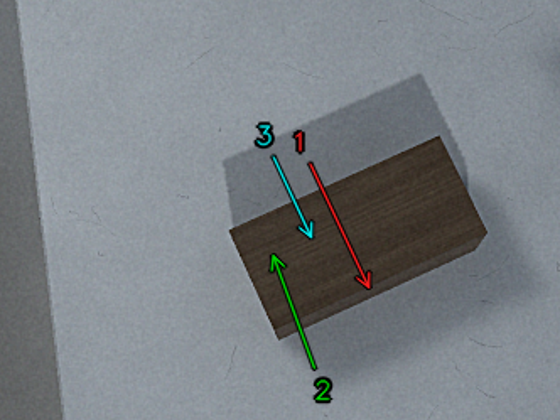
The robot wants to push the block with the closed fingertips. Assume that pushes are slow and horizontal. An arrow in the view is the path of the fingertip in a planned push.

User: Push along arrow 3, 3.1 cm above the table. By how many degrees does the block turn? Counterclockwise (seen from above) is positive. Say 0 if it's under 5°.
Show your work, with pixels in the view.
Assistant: The push goes from (273, 156) to (311, 237).
In the view, it goes mostly down.
The center of mass is at (356, 240).
The push's line passes left of the center of mass.
Pushing down, left of the center of mass, turns it counterclockwise.
Answer: 16
